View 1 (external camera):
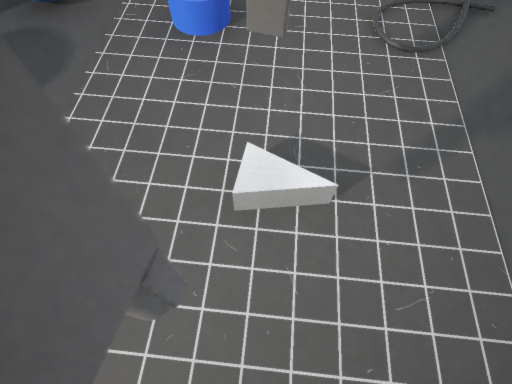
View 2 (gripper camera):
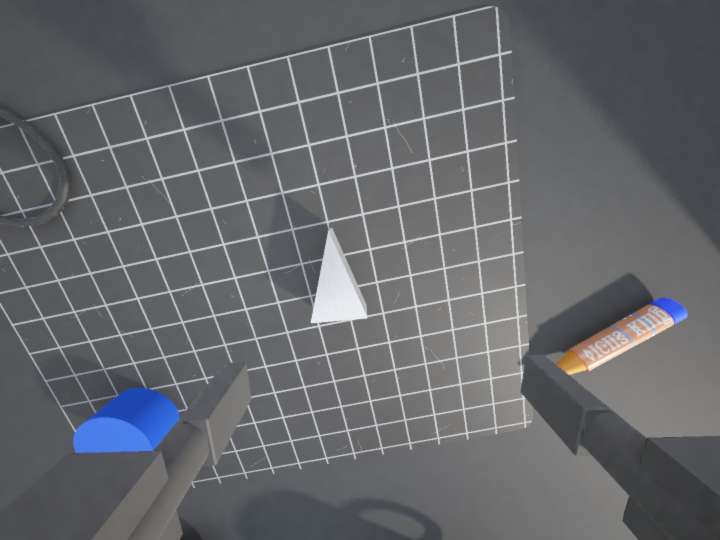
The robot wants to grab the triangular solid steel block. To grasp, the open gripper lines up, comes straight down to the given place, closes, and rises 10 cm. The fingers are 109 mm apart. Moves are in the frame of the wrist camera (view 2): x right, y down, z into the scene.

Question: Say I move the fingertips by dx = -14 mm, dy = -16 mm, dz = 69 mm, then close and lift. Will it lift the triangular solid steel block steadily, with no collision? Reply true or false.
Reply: true

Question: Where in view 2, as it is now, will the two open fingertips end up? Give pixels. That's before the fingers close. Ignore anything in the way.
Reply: (271, 313) and (436, 309)

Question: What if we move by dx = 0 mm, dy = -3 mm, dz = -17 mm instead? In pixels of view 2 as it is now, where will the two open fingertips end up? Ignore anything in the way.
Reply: (228, 392) and (553, 383)

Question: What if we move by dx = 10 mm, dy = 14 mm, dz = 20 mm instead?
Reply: (287, 392) and (517, 386)

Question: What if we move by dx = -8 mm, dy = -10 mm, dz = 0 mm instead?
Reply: (228, 356) and (501, 350)

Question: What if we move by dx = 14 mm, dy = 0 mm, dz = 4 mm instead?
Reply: (287, 376) and (549, 370)

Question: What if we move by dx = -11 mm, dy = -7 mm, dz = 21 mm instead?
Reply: (245, 347) and (473, 341)

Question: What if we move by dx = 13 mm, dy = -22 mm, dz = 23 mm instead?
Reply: (296, 315) and (519, 309)

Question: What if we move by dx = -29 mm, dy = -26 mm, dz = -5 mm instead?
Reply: (168, 317) and (455, 310)
